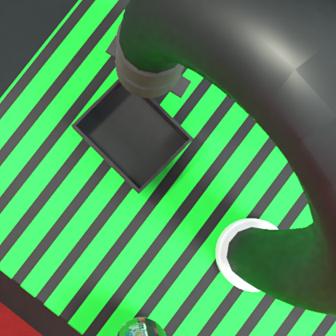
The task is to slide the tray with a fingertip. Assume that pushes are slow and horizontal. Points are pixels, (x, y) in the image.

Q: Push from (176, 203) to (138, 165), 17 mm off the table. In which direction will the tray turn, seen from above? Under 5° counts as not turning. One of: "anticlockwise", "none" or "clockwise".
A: clockwise
